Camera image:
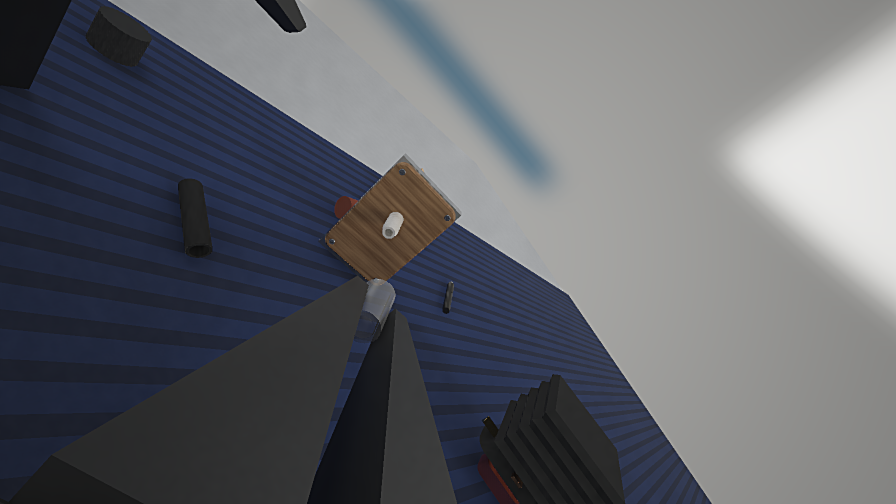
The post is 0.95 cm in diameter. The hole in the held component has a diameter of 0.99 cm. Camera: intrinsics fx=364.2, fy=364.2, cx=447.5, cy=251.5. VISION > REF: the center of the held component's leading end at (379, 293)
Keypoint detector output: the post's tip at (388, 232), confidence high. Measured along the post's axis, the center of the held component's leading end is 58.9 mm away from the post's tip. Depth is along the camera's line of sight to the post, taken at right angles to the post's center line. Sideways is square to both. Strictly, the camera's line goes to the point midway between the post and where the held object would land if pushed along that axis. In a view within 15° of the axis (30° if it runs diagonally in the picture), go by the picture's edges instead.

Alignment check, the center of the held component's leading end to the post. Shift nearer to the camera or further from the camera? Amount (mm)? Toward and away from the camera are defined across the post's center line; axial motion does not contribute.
0.9 mm nearer
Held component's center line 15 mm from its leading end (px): (369, 311)
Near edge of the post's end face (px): (391, 227)
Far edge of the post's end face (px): (386, 238)
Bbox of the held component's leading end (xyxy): [362, 278, 395, 307]
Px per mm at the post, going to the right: 1.8
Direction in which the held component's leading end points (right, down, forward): [0.07, -0.37, 0.93]
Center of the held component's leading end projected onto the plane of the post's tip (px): (401, 240)
